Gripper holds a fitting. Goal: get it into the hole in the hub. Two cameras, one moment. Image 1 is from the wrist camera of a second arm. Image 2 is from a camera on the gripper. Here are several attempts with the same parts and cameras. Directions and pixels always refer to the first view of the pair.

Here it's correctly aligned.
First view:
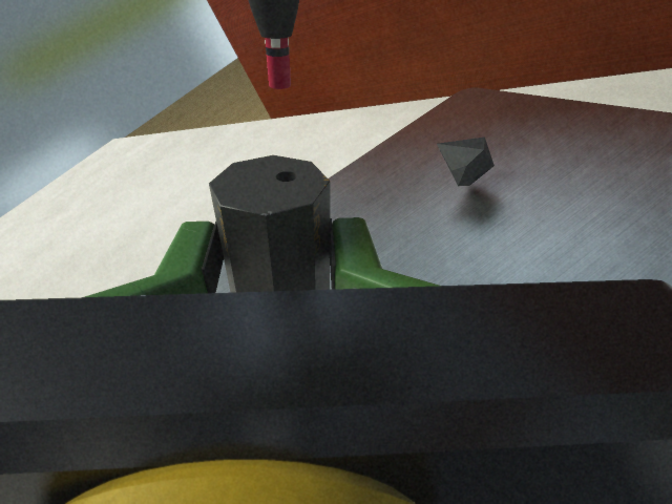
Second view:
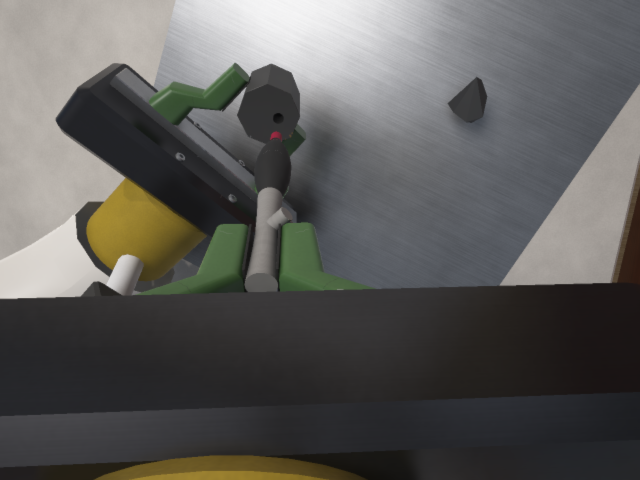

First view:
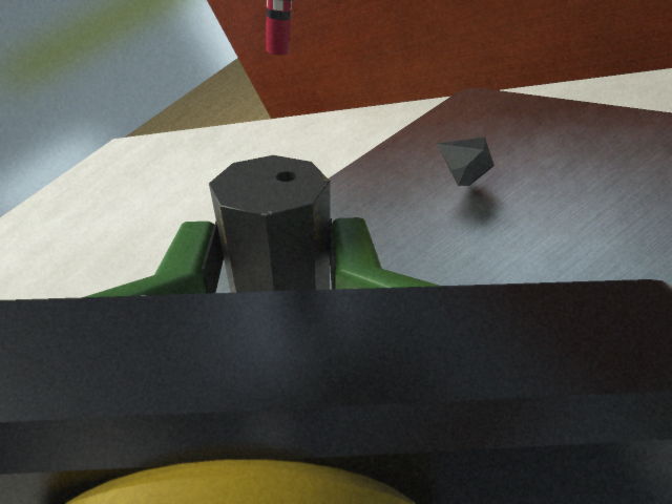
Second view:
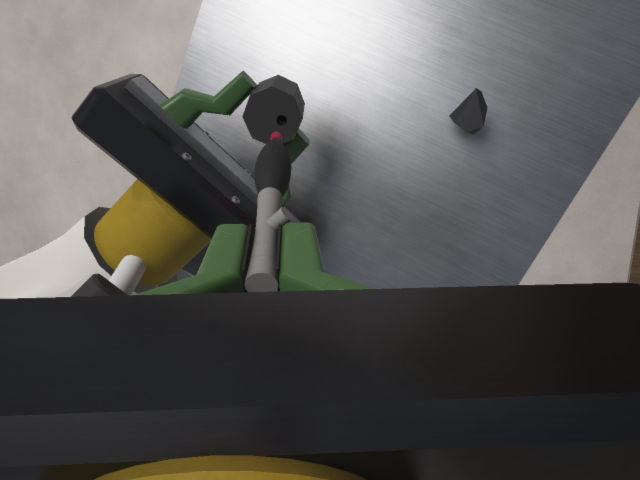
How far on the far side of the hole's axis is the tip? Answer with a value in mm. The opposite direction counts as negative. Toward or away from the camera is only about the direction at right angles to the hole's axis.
0.1
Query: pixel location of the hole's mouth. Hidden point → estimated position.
(286, 176)
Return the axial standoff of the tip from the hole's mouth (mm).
30.2
